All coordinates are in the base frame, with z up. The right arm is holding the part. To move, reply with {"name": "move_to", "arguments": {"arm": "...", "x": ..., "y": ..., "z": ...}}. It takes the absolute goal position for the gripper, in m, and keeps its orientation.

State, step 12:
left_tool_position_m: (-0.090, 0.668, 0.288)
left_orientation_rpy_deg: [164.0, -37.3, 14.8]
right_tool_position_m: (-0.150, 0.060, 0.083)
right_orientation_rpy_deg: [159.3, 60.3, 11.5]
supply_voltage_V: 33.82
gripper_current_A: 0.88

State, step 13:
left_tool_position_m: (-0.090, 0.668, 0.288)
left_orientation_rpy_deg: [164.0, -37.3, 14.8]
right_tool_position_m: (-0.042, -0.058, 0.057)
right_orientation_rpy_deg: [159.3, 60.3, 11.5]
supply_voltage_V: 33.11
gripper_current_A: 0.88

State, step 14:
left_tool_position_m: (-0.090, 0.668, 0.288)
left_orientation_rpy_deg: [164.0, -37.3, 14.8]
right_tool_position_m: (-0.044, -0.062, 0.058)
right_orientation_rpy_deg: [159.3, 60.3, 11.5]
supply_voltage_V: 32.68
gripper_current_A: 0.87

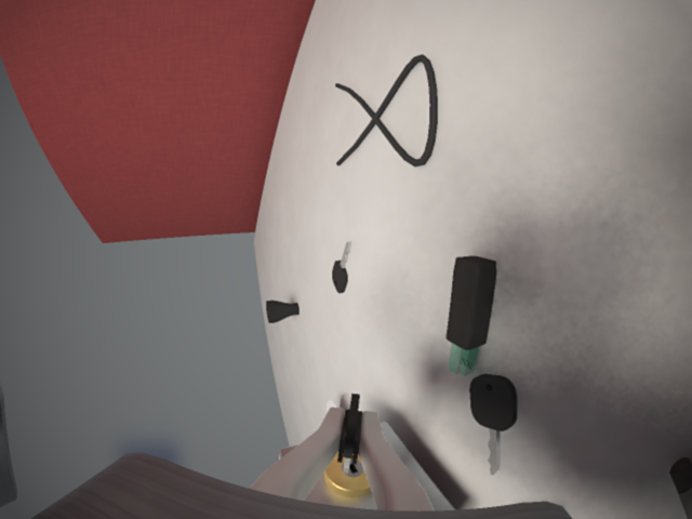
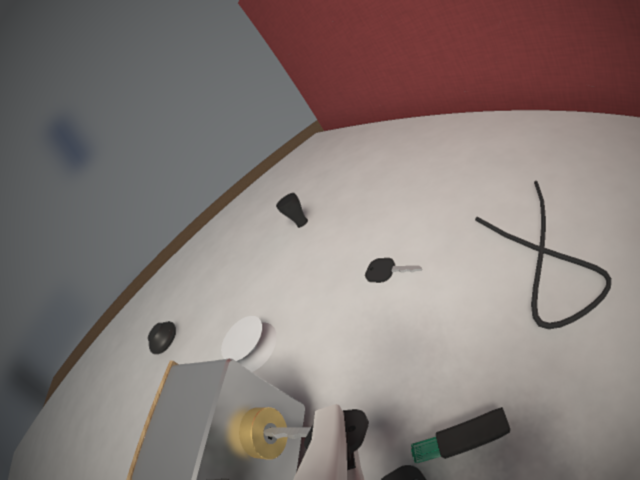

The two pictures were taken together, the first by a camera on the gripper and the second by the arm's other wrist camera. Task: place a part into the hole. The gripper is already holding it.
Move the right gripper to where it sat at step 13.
{"name": "move_to", "arguments": {"arm": "right", "x": -0.042, "y": -0.058, "z": 0.057}}

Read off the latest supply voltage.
32.68 V
